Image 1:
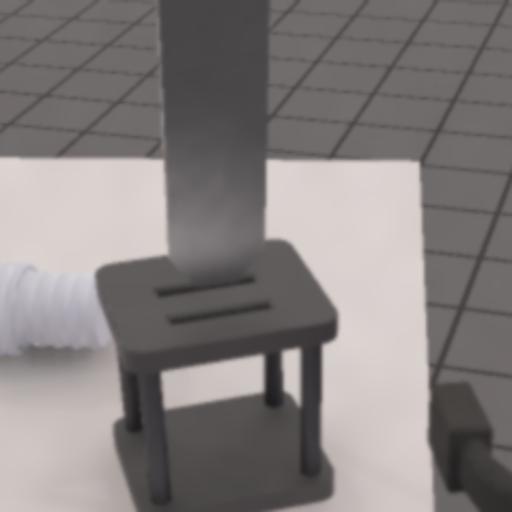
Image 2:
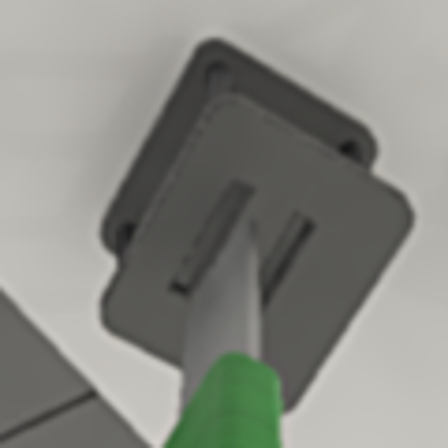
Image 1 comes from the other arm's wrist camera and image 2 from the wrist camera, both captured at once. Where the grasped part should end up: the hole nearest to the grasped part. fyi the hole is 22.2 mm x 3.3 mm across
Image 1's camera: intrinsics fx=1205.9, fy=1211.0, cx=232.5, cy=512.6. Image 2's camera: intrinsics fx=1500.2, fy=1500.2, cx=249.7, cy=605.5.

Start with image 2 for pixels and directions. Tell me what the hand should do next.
Swing the grasped part's rear end 4° right and 3° farther from the camera, pivoting on its tip. Move the grasped part 1.5 mm left and 1.3 mm closer to the camera. Then slide it straight in.
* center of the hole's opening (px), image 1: [220, 311]
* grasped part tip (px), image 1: [217, 283]
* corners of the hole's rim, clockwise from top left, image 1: [168, 316], [268, 300], [272, 307], [171, 323]
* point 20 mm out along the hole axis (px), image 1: [216, 224]
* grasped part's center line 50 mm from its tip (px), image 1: [214, 49]
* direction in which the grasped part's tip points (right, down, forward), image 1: [0.00, 0.73, 0.69]
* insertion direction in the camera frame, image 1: [0.03, 0.78, 0.62]
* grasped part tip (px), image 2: [222, 257]
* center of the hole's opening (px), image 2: [210, 240]
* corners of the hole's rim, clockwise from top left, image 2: [234, 180], [251, 190], [187, 297], [171, 289]
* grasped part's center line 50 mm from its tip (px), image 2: [217, 365]
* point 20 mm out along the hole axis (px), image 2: [218, 281]
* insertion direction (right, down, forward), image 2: [-0.08, -0.54, 0.84]
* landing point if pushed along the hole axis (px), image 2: [220, 246]
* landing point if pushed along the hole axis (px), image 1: [218, 307]
